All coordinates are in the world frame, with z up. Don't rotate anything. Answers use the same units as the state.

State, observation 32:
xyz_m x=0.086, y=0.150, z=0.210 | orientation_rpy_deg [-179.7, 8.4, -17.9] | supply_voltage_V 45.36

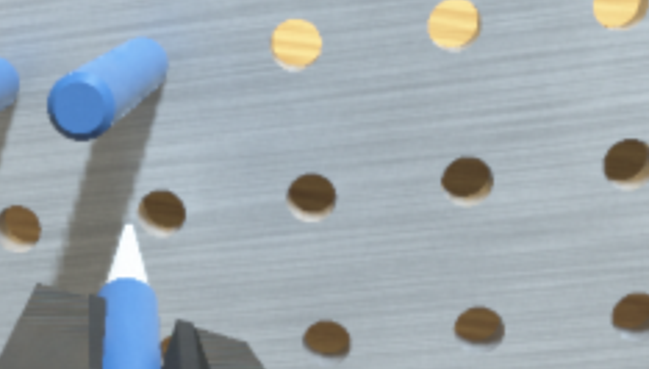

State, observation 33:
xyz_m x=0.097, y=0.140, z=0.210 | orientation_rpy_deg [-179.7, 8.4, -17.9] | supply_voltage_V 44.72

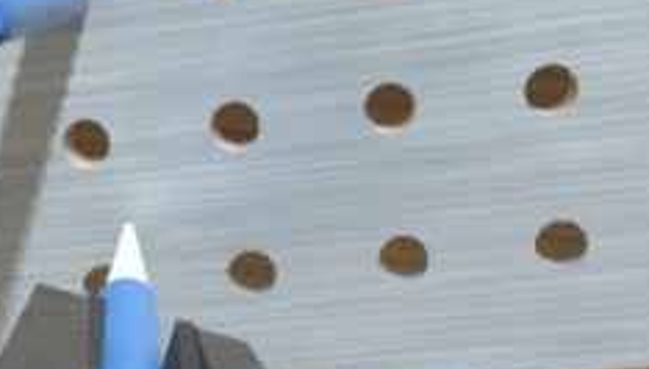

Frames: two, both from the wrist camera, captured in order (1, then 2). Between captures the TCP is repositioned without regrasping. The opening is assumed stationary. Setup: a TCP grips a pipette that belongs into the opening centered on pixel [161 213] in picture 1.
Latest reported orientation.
[-179.7, 8.4, -17.9]
